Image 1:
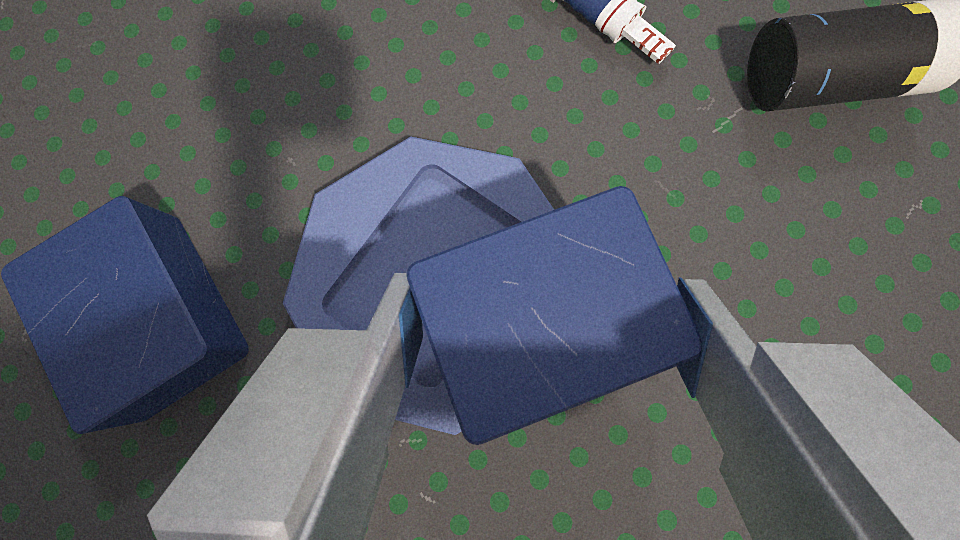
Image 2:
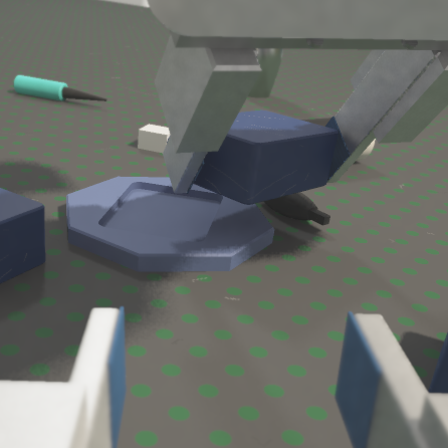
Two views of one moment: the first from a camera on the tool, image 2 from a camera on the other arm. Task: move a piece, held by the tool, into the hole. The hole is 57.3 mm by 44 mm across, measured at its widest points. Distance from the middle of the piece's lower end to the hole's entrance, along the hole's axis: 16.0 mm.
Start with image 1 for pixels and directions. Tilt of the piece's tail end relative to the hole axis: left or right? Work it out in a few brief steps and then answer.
Leading end at [540, 318]
20 mm back along its center line: [550, 310]
If it were straight, that would be at [547, 312]
The difference has a component of 3.4 px right
At about 4.56 px/mm, that's 3.4 / 4.56 = 0.7 mm
Its tail end leans asin(0.7 / 20) = 2° that way, so its leading end points left
So: Right

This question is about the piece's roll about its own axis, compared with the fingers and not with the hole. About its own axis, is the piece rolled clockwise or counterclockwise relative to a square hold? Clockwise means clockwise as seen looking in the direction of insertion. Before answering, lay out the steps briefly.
Across its leading end, its midline runs from [512, 249] to [569, 390]
Square in the fingers, that would run from [541, 244] to [539, 396]
So it's rolled about 23° counterclockwise
So: Counterclockwise

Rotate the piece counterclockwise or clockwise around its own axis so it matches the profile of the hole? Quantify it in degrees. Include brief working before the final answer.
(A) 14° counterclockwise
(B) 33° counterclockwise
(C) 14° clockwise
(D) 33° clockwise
Across its leading end, its midline runs from [512, 249] to [569, 390]
Matched to the hole, that would run from [479, 275] to [604, 363]
So it's rolled about 33° clockwise
So: B

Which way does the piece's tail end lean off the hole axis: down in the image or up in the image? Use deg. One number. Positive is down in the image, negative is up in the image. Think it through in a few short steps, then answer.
Leading end at [540, 318]
20 mm back along its center line: [550, 310]
If it were straight, that would be at [547, 312]
The difference has a component of 2.3 px up in the image
At about 4.54 px/mm, that's 2.3 / 4.54 = 0.5 mm
Its tail end leans asin(0.5 / 20) = 1° that way, so its leading end points down in the image
So: -1

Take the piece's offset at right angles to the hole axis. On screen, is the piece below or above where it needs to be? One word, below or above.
below

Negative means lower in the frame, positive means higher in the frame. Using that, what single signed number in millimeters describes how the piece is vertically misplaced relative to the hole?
-15.1 mm

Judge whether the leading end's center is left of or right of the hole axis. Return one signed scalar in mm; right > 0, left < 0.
+31.7

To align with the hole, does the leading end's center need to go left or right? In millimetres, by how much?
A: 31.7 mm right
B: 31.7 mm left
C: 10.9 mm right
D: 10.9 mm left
B
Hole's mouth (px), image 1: [430, 271]
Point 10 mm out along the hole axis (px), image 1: [424, 266]
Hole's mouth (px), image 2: [164, 208]
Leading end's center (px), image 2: [251, 180]
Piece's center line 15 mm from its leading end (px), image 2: [257, 144]
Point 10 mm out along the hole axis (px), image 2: [166, 186]
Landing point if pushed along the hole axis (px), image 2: [245, 216]
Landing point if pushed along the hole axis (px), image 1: [536, 321]
